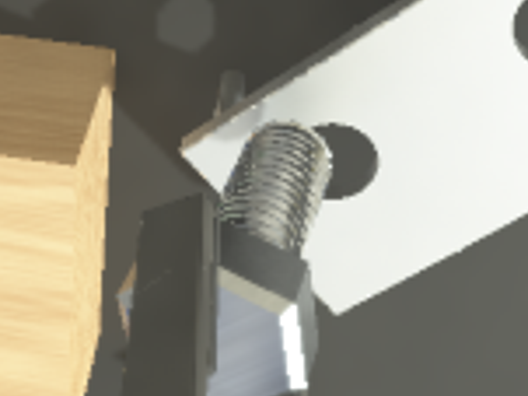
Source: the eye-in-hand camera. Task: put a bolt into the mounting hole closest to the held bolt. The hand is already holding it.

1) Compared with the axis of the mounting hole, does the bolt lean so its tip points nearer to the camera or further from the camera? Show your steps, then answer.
Tip at (288, 158)
30 mm back along its center line: (247, 256)
If it were straight, that would be at (281, 270)
The difference has a component of 10.2 px nearer to the camera
At about 5.06 px/mm, that's 10.2 / 5.06 = 2.0 mm
Its tail end leans asin(2.0 / 30) = 4° that way, so its tip points further from the camera
Answer: Further
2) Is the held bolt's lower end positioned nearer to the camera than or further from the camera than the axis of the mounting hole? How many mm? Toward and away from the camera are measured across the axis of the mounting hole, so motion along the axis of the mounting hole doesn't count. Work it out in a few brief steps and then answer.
Tip at (288, 158), mounting hole at (332, 162)
Gap along the axis ≈ 8.7 mm
Pushed straight in, it lands at (290, 130)
Its miss has a component of 30.5 px nearer to the camera
Scale that way ≈ 4.58 px/mm
Offset = 30.5 / 4.58 = 6.7 mm
Answer: Nearer, 6.7 mm
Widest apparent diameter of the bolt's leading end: 83 px
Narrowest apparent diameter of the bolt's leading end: 70 px
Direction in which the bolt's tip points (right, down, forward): [0.26, -0.50, 0.82]
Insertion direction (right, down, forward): [0.09, -0.57, 0.81]
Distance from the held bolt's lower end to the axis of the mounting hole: 10.3 mm
